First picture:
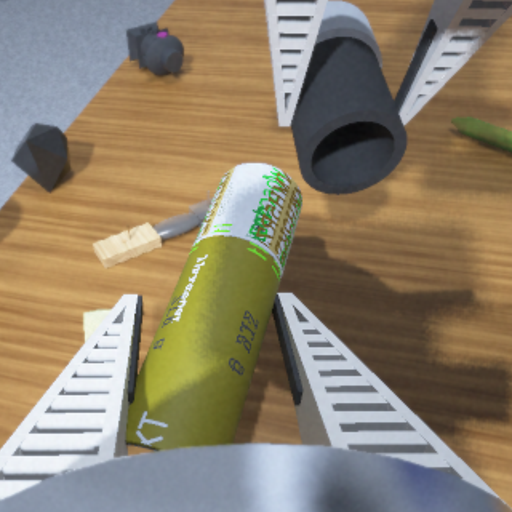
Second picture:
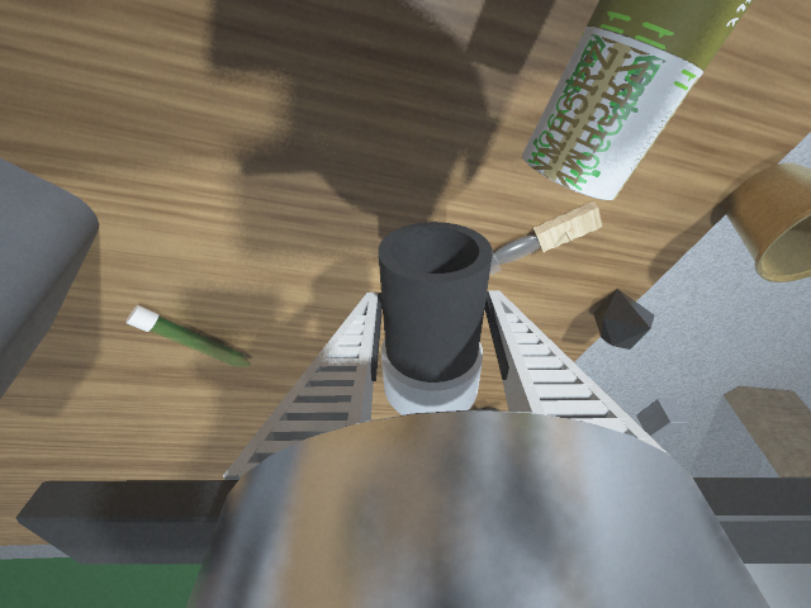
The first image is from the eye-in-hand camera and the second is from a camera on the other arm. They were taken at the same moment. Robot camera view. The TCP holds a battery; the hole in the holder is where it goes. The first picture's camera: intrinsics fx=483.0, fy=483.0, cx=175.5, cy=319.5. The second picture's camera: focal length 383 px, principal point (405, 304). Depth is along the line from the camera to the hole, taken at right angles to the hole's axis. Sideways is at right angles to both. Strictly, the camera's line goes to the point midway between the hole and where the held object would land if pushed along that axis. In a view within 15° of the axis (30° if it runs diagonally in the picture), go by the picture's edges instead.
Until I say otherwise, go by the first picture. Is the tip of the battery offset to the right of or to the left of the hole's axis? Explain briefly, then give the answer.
Tip at (259, 197), hole at (351, 156)
Gap along the axis ≈ 18.2 mm
Pushed straight in, it lands at (253, 148)
Its miss has a component of 95.1 px left
Scale that way ≈ 3.93 px/mm
Offset = 95.1 / 3.93 = 24.2 mm
Answer: Left
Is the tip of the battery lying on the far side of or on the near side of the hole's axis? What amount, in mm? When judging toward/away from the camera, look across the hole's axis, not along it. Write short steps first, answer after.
The first picture: tip at (259, 197), hole at (351, 156)
The second picture: tip at (567, 176), hole at (434, 248)
Let g be the gap along the axis, d the offset away from the first picture's camera, and s the offset to the right in the first picture
s ≈ -24.2 mm
In the first picture it looks 1.2 mm out along the axis: 0.68 g + 0.73 d + 0.09 s = 1.2
In the second picture it looks 15.5 mm out along the axis: 0.86 g + 0.46 d - 0.23 s = 15.5
Solving: g = 18.1 mm, d = -12.2 mm
Answer: Near side, 12.2 mm
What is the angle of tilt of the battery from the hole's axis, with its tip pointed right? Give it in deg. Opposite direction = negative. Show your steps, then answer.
Tip at (259, 197)
50 mm back along its center line: (197, 370)
If it were straight, that would be at (284, 382)
The difference has a component of 78.9 px left
At about 5.07 px/mm, that's 78.9 / 5.07 = 15.6 mm
Its back end leans asin(15.6 / 50) = 18° that way, so its tip points right
Answer: +18
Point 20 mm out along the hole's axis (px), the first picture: (367, 209)
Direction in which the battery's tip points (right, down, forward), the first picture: [0.33, -0.81, 0.49]
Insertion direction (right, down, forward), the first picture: [0.00, -0.85, 0.53]
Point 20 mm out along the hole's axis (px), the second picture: (437, 167)
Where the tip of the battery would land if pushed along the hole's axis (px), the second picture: (548, 251)
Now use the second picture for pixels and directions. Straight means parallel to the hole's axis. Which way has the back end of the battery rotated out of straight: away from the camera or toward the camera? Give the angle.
Away from the camera, 6°
